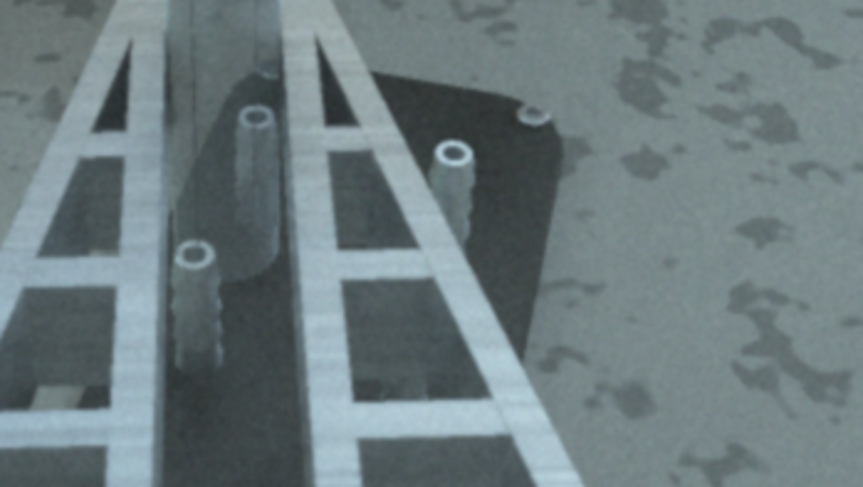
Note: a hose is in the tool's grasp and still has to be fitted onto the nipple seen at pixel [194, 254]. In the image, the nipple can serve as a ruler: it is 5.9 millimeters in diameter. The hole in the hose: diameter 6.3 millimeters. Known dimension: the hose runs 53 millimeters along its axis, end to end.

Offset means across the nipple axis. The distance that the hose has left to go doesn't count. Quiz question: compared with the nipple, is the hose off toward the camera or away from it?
Toward it

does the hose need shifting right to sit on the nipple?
no
